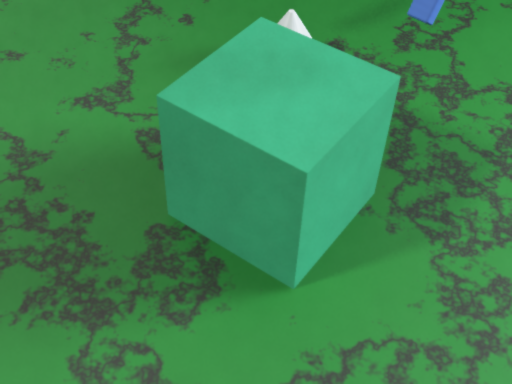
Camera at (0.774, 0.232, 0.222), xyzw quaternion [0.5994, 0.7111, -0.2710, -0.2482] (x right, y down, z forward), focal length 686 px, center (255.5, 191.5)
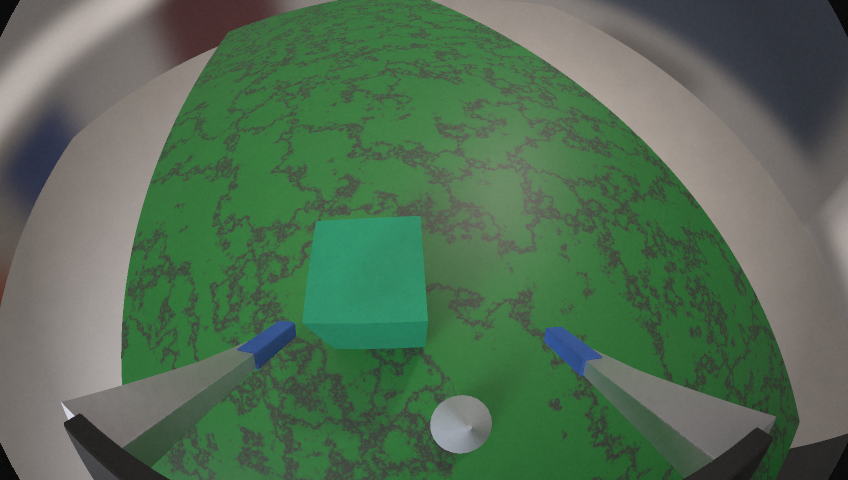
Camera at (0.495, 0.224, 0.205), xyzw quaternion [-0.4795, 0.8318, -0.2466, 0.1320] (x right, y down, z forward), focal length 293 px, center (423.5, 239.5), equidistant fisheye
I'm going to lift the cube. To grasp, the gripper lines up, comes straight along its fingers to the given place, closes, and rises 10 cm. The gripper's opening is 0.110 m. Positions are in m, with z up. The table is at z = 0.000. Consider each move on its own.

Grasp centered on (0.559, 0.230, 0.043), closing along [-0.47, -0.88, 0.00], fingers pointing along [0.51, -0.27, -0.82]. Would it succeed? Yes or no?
Yes

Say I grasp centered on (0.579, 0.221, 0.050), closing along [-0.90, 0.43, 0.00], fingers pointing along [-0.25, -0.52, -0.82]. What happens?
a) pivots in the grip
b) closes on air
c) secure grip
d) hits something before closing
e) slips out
c

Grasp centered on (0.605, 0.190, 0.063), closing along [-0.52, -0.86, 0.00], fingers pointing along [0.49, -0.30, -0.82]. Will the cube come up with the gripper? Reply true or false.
false

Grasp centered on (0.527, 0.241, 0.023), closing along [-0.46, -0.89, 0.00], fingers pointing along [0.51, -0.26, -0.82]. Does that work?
No

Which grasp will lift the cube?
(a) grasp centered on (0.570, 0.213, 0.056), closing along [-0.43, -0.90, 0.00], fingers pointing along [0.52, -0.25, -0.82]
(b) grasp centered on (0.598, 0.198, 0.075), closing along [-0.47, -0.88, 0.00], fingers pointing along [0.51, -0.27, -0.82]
(a)
